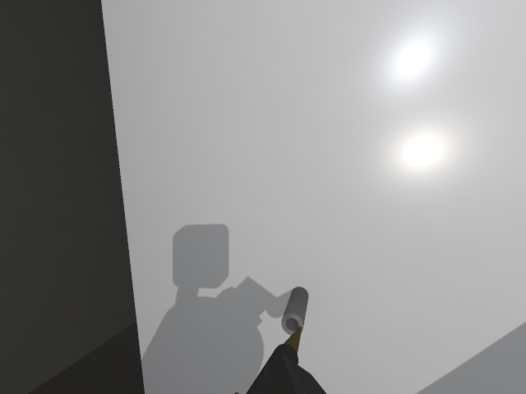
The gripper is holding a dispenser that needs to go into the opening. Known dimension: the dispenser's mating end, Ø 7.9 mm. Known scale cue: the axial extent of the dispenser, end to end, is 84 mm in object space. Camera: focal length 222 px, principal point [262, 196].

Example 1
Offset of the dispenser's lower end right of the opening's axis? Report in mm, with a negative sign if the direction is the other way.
5.2
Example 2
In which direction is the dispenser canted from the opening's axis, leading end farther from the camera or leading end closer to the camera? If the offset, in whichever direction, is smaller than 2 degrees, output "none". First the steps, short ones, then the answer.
If it were straight, the dispenser would be seen about 31° from end-on
It's seen about 17° from end-on
Its rear end leans 31 - 17 = 14° closer to the camera, so its leading end points farther from the camera
=> Farther
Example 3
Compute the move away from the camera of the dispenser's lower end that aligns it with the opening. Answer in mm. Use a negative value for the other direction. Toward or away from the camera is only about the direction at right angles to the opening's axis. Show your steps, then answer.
Leading end at [300, 327], opening at [292, 324]
Gap along the axis ≈ 17.0 mm
Pushed straight in, it lands at [303, 312]
Its miss has a component of 15.5 px closer to the camera
Scale that way ≈ 1.5 px/mm
Offset = 15.5 / 1.5 = 10.3 mm
=> 10.3
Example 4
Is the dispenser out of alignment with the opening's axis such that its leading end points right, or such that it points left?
Right
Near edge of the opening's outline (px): [293, 318]
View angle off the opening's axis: 31 degrees
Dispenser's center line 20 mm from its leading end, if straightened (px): [296, 351]
